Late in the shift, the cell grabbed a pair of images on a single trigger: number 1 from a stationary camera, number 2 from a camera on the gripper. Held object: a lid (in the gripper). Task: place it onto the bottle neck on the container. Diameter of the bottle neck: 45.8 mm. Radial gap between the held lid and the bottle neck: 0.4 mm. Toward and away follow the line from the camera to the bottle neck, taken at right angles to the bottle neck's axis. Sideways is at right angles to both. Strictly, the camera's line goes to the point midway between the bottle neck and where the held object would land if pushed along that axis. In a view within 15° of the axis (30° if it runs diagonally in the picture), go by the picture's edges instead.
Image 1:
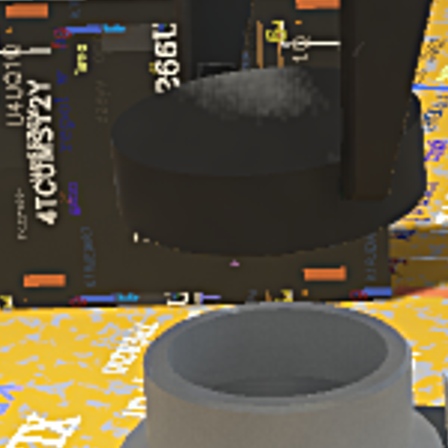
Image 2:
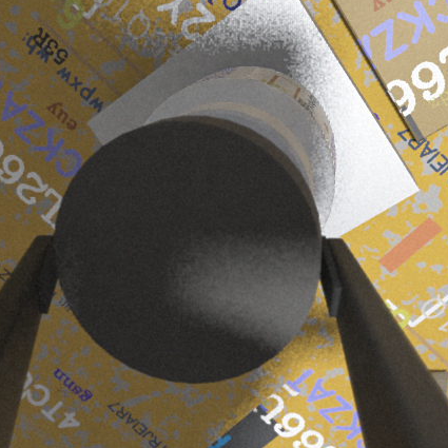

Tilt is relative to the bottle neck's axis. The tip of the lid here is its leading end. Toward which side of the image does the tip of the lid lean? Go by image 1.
Right
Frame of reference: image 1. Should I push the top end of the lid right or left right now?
Right
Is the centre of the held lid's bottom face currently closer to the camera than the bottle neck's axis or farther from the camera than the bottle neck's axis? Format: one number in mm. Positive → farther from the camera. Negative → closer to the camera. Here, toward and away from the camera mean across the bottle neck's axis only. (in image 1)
0.3
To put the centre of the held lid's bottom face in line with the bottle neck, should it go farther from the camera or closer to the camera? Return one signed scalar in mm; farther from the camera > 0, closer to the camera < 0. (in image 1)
-0.3
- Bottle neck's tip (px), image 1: (277, 351)
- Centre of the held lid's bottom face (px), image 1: (273, 195)
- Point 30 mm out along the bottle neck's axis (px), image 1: (271, 184)
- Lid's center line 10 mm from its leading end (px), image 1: (267, 139)
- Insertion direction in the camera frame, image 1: [0.04, 0.95, 0.31]
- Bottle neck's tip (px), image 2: (216, 203)
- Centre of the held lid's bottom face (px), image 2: (195, 240)
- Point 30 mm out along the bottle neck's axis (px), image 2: (192, 242)
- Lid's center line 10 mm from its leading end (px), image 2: (185, 253)
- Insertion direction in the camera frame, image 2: [0.21, -0.33, 0.92]
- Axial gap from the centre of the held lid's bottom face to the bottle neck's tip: 28.0 mm
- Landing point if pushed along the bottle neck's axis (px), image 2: (217, 205)
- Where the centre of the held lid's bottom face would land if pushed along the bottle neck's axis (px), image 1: (277, 350)
